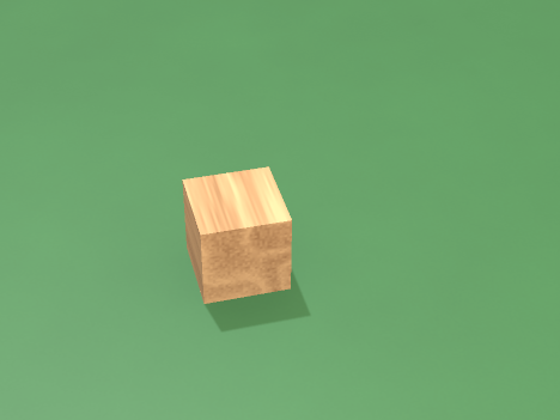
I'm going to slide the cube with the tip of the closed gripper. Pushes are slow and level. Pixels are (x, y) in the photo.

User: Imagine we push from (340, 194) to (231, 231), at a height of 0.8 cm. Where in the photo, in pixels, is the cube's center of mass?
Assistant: (236, 234)

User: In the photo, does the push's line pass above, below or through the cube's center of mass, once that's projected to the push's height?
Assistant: Above it

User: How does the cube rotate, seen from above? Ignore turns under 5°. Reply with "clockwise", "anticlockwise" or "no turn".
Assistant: anticlockwise
